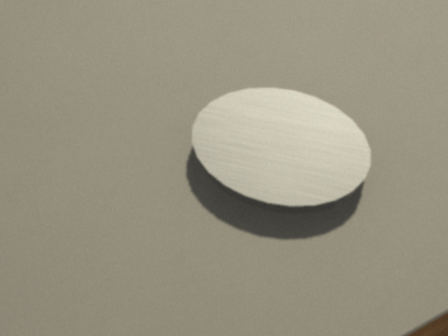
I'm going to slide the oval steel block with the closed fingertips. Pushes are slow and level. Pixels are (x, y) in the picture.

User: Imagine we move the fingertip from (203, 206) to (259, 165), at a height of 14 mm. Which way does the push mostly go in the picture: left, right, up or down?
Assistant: right

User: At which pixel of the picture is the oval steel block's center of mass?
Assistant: (280, 151)

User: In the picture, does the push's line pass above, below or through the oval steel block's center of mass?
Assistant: Through it

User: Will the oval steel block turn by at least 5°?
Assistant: No.
